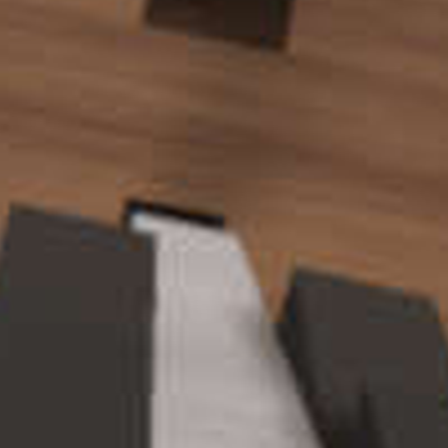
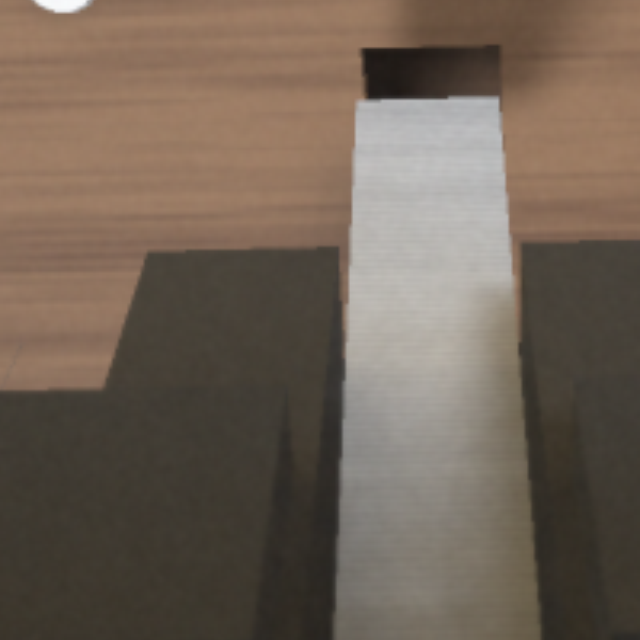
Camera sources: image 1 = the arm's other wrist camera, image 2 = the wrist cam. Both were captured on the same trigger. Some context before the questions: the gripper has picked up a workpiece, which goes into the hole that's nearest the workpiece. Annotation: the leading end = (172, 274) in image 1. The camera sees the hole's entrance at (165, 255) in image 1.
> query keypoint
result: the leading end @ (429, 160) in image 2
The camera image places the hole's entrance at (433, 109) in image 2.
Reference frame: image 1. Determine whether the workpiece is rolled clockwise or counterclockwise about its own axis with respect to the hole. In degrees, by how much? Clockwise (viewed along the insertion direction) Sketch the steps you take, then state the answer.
Across its leading end, its midline runs from (121, 263) to (223, 285)
Matched to the hole, that would run from (121, 264) to (223, 284)
So it's rolled about 2° clockwise
Answer: clockwise, 2°
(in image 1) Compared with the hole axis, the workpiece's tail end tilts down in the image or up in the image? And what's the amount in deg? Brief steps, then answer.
Leading end at (172, 274)
30 mm back along its center line: (190, 373)
If it were straight, that would be at (210, 377)
The difference has a component of 4.6 px up in the image
At about 13.0 px/mm, that's 4.6 / 13.0 = 0.4 mm
Its tail end leans asin(0.4 / 30) = 1° that way, so its leading end points down in the image
Answer: up, 1°
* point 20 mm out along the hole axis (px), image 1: (186, 311)
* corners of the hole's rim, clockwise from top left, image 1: (125, 196), (226, 215), (204, 312), (105, 295)
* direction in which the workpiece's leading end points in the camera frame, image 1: [-0.06, -0.34, 0.94]
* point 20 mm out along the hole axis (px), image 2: (421, 265)
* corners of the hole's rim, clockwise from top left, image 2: (359, 48), (500, 45), (504, 167), (370, 170)
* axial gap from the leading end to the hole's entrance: 7.2 mm
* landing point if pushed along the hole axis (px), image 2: (433, 108)
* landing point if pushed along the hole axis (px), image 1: (166, 256)
